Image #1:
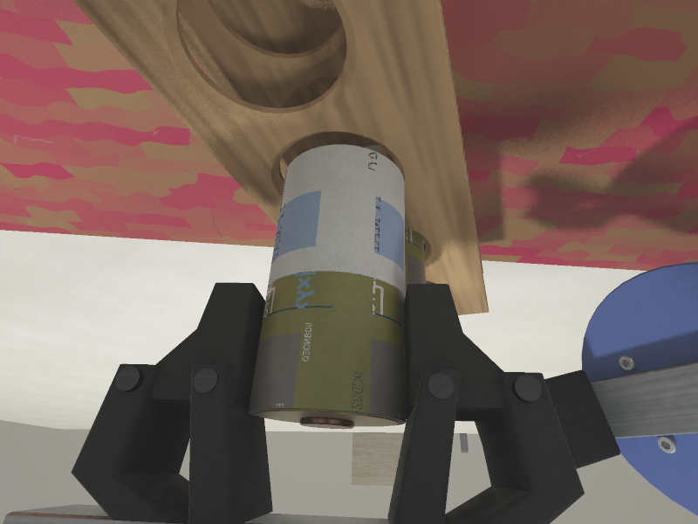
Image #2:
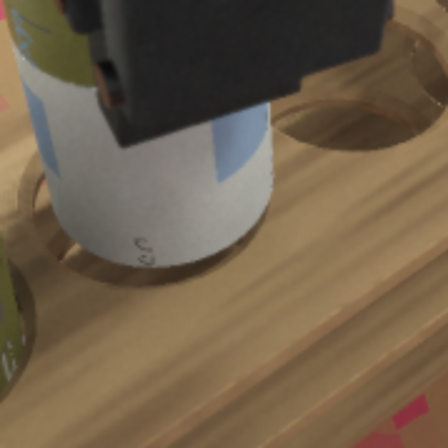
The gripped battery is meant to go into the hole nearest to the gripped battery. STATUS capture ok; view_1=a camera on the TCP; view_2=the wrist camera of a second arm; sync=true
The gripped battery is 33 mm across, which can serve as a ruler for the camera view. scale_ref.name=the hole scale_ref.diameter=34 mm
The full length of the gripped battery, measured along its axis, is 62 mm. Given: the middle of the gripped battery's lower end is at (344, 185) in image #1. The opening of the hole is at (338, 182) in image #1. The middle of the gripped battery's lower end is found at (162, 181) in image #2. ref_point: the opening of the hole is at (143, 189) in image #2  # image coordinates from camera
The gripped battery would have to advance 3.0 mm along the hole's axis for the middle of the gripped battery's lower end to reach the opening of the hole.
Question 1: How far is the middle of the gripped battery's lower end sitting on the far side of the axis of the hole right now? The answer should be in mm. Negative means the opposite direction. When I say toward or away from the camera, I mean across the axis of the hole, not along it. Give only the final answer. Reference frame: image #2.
-1.4
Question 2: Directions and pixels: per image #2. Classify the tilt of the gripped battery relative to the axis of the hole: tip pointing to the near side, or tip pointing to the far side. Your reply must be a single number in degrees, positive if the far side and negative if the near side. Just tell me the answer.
0
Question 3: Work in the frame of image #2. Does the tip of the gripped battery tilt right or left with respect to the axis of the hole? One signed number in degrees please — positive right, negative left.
3
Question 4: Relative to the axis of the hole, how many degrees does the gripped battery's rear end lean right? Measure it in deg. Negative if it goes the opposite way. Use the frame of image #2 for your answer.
-3
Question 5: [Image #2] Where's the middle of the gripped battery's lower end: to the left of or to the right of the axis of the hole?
Right
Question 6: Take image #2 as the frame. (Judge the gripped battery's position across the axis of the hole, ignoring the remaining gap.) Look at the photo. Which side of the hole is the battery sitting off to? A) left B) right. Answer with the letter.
B
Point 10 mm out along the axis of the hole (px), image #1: (336, 210)
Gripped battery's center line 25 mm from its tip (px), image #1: (338, 266)
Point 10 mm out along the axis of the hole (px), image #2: (139, 143)
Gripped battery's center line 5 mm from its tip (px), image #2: (158, 157)
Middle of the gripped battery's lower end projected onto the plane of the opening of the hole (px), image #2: (162, 194)
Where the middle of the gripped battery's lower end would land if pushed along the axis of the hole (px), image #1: (345, 176)
